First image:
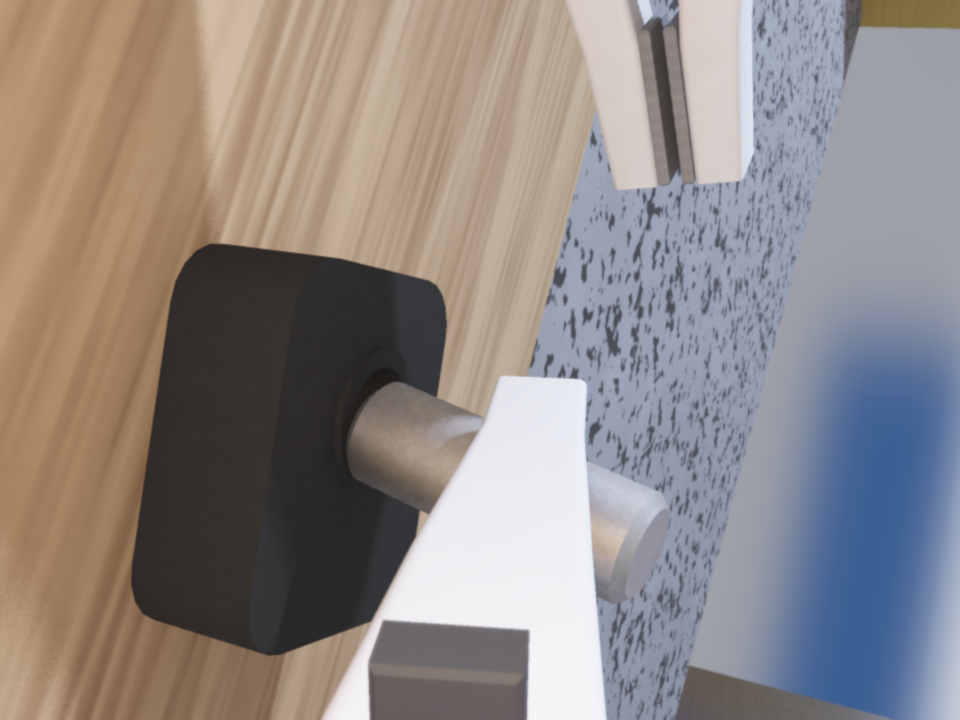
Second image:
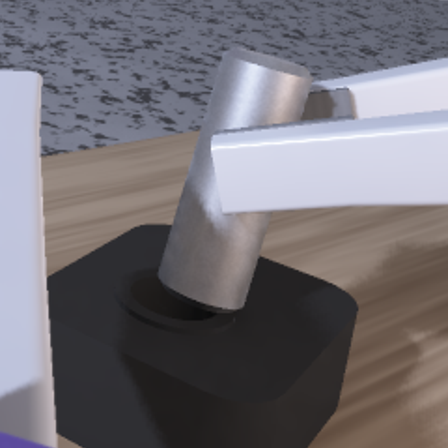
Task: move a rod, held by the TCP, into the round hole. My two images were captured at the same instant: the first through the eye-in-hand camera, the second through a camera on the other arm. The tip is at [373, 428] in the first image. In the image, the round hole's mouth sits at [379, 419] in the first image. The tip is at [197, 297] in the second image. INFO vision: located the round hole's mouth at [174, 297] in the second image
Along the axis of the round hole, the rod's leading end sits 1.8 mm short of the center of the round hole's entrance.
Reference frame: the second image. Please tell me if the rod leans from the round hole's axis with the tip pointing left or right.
Left

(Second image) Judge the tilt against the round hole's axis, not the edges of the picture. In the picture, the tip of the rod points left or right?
left
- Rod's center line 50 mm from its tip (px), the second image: [259, 91]
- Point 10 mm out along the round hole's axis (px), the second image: [181, 258]
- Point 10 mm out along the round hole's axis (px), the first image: [424, 427]
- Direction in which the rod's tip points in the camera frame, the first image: [-0.84, -0.33, 0.44]

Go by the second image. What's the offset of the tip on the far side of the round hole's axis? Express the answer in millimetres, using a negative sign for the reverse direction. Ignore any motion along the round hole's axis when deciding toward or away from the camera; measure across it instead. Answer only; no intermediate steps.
-0.5
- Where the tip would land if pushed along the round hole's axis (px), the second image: [196, 304]

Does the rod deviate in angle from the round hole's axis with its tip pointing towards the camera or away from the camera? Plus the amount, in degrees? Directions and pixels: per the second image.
Towards, 10 degrees

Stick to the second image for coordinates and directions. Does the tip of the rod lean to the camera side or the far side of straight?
It leans to the camera side, by 10°.
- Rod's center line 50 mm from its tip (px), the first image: [604, 533]
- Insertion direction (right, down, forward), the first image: [-0.90, -0.15, 0.40]
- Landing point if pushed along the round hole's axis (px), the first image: [365, 426]

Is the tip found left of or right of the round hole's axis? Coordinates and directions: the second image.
Right

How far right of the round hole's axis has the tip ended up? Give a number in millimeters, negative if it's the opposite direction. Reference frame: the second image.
5.1

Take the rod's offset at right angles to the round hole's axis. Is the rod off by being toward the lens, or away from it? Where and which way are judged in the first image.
Toward the lens, 4.8 mm.
